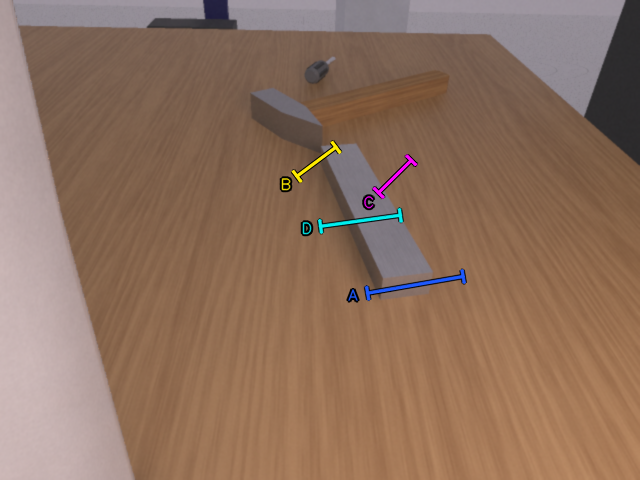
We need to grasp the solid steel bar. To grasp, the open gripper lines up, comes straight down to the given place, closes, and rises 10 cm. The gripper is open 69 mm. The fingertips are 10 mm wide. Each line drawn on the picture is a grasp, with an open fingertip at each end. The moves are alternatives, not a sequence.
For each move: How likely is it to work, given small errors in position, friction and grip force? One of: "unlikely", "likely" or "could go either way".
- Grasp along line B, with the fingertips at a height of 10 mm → unlikely
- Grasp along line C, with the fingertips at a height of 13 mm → unlikely
